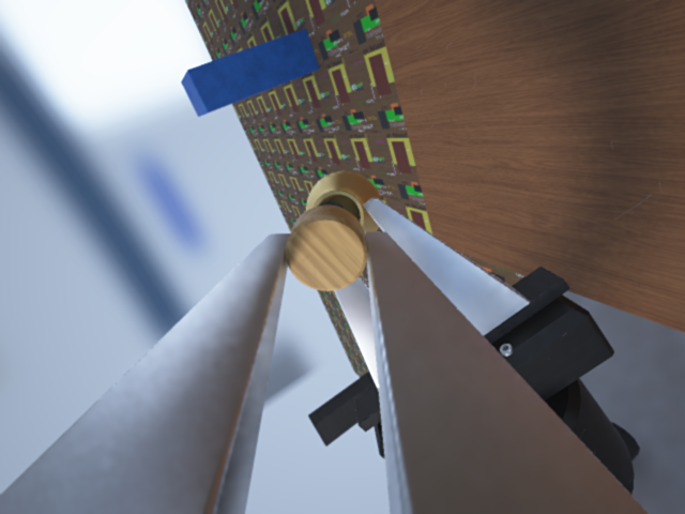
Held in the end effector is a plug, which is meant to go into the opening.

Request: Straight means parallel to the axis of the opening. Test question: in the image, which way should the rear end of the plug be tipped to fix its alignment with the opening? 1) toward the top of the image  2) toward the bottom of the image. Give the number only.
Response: 1
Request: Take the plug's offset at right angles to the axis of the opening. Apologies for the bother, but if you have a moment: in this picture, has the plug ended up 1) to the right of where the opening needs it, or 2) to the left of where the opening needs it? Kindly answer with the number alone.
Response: 2
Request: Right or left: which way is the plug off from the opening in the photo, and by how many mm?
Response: Left, 2 mm
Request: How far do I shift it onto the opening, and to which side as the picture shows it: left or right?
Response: 2 mm to the right
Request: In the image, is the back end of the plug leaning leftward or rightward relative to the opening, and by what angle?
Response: Rightward, 3°
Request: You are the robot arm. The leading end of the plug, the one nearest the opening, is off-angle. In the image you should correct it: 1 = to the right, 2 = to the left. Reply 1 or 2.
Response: 1
